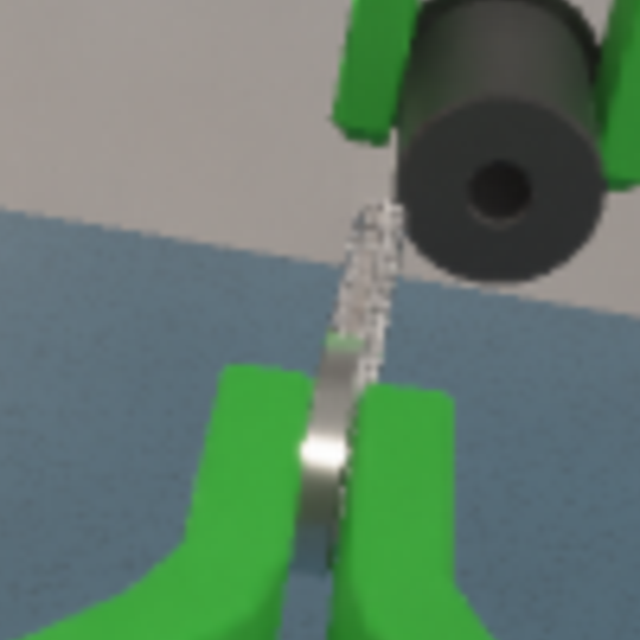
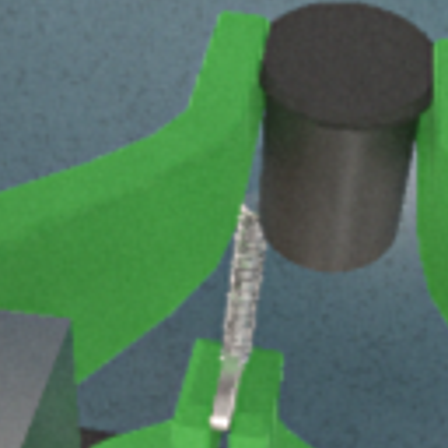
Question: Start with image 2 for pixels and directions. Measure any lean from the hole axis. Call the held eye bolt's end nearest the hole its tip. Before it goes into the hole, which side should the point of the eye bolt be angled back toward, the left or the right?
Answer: It should be angled back toward the left.
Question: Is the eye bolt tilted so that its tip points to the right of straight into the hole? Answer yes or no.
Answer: yes
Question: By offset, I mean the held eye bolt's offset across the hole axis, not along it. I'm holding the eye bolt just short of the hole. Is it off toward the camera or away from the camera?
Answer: It's off away from the camera.
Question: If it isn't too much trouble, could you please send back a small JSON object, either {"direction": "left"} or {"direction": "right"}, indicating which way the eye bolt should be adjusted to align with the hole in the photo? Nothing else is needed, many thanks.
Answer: {"direction": "right"}
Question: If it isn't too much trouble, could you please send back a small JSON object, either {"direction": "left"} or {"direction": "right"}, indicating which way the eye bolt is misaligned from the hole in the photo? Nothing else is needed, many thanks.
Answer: {"direction": "left"}
